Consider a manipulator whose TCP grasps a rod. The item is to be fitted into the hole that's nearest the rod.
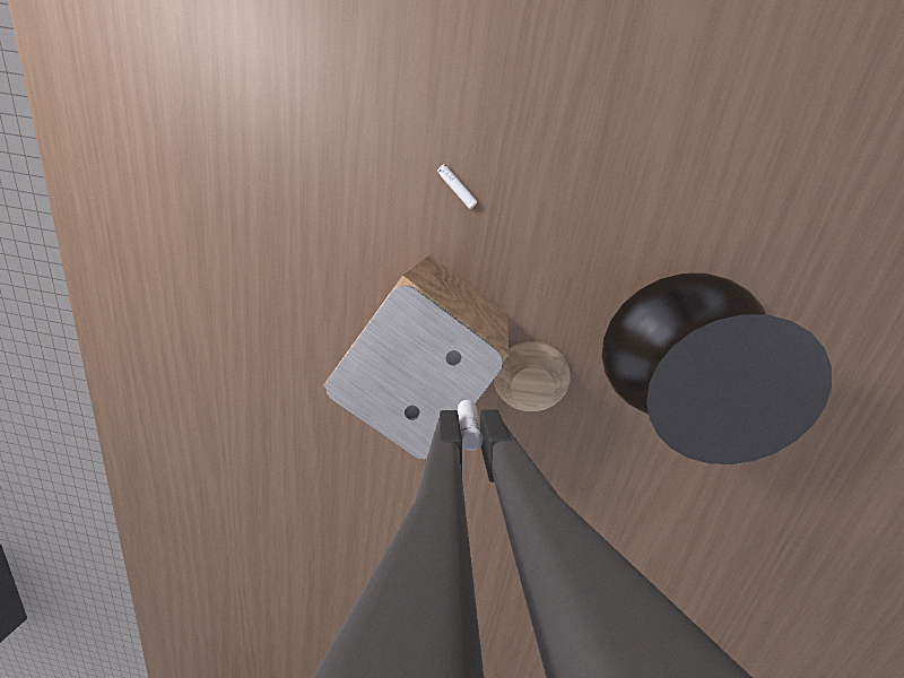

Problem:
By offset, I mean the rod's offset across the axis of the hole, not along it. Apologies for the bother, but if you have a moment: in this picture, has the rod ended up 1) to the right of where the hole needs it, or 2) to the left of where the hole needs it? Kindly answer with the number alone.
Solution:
1
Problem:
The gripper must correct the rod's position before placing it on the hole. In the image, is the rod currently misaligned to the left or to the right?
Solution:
To the right
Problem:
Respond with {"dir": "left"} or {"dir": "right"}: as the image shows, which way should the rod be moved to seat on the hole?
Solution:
{"dir": "left"}
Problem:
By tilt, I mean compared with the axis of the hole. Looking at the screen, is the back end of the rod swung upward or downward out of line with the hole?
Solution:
upward
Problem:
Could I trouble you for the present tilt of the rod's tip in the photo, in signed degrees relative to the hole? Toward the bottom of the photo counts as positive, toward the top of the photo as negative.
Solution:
+2°
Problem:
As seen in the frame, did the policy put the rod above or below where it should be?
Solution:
Below
